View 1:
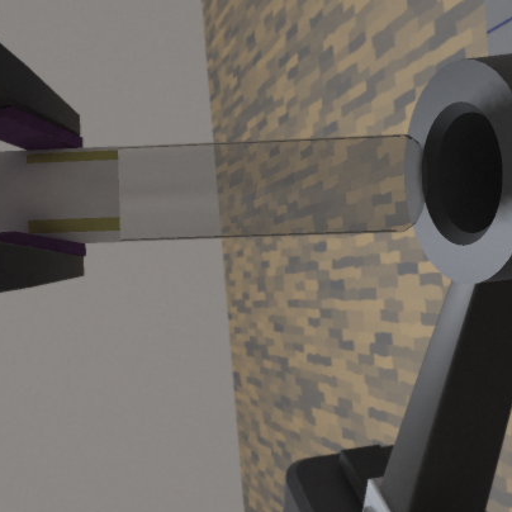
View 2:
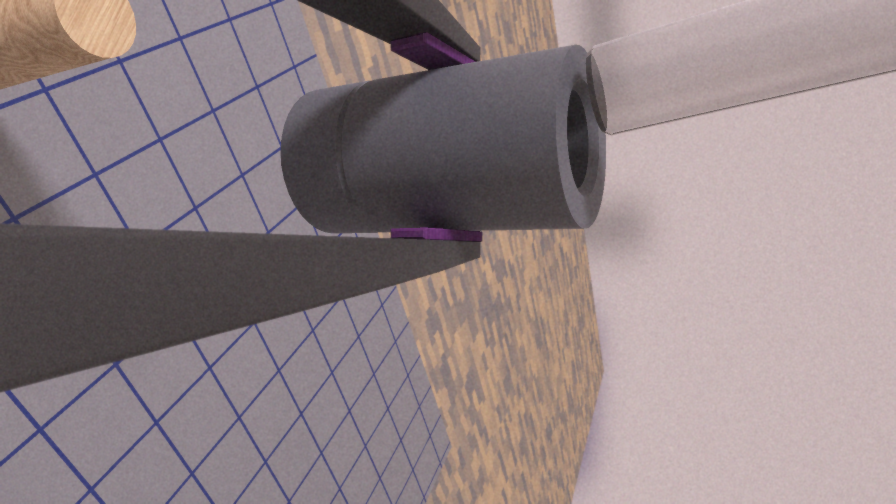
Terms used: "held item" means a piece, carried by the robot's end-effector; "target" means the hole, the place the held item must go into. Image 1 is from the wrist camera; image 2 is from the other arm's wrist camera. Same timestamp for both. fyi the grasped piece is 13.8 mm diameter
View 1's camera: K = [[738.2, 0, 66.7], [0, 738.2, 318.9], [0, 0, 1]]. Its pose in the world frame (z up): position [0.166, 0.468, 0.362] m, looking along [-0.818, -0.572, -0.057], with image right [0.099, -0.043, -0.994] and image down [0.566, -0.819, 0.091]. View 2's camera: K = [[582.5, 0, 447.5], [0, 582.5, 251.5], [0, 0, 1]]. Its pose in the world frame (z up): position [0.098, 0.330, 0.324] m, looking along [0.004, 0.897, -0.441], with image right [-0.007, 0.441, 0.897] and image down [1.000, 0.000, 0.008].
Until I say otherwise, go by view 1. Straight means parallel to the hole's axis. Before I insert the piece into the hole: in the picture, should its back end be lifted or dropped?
Dropped
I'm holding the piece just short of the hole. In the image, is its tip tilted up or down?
Down
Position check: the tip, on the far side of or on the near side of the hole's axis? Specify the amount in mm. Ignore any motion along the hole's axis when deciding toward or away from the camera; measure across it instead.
7.2 mm to the far side
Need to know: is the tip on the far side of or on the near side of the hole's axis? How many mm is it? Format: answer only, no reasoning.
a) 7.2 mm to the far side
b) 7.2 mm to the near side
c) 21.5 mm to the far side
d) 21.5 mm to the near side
a
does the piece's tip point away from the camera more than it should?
no
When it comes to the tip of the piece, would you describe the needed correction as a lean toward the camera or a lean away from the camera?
Away
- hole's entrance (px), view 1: [458, 174]
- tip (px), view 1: [409, 183]
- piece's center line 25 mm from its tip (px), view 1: [232, 190]
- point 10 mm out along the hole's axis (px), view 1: [384, 183]
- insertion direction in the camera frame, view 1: [0.99, -0.12, 0.02]
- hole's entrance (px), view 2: [584, 138]
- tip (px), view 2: [597, 92]
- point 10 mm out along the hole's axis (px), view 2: [648, 132]
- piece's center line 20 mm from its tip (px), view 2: [739, 55]
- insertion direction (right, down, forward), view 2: [-0.88, 0.00, 0.48]
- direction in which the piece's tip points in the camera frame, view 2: [-0.88, 0.13, 0.46]
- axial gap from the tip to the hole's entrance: 3.0 mm
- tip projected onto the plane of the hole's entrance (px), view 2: [578, 95]
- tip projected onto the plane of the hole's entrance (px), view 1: [430, 180]
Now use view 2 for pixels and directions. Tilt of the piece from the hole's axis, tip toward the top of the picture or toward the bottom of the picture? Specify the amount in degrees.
7° down
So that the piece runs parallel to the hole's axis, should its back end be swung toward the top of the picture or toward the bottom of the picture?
down
